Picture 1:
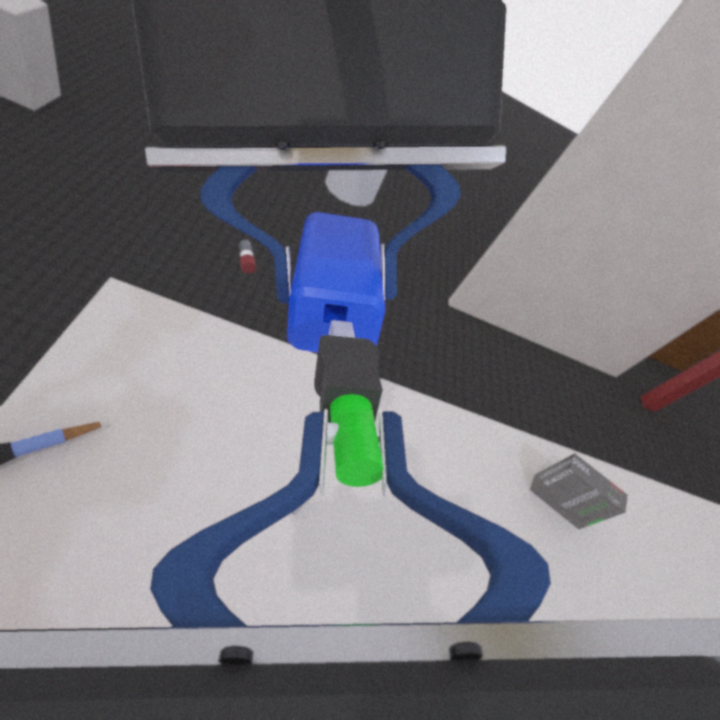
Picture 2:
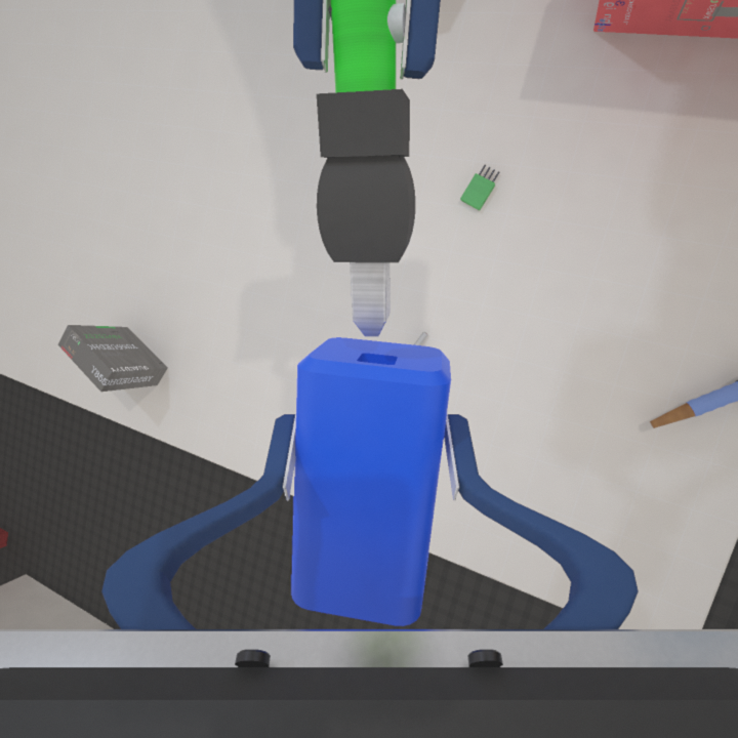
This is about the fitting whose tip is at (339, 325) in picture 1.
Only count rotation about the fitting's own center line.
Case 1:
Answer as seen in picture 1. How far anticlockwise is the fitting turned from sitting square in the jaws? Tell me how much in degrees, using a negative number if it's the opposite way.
-9
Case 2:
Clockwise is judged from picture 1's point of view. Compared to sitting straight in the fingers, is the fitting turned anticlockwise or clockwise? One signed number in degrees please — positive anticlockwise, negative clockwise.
-9
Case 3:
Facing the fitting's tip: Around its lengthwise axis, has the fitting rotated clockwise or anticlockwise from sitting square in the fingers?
Anticlockwise
